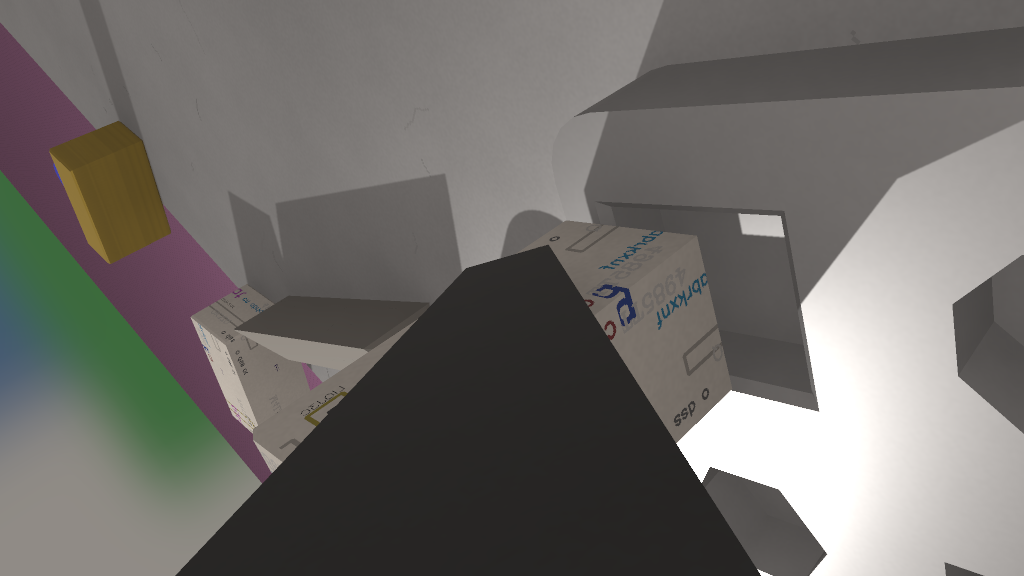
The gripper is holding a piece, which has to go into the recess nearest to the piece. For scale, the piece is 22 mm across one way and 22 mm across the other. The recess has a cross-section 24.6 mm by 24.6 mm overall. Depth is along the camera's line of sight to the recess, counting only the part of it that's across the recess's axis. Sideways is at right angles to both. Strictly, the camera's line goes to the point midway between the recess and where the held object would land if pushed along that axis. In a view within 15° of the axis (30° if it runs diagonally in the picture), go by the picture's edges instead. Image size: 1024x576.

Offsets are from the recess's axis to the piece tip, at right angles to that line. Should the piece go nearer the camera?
Yes
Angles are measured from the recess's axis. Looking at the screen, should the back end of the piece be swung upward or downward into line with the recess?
downward
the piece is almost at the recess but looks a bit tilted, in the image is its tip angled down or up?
its tip is angled down.
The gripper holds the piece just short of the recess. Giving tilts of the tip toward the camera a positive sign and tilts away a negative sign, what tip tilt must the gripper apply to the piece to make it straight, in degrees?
-3°
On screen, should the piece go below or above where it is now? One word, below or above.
below
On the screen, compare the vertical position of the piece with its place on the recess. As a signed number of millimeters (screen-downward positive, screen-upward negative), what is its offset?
-4.8 mm
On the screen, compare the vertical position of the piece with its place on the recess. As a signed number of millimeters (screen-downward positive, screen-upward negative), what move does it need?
+4.8 mm
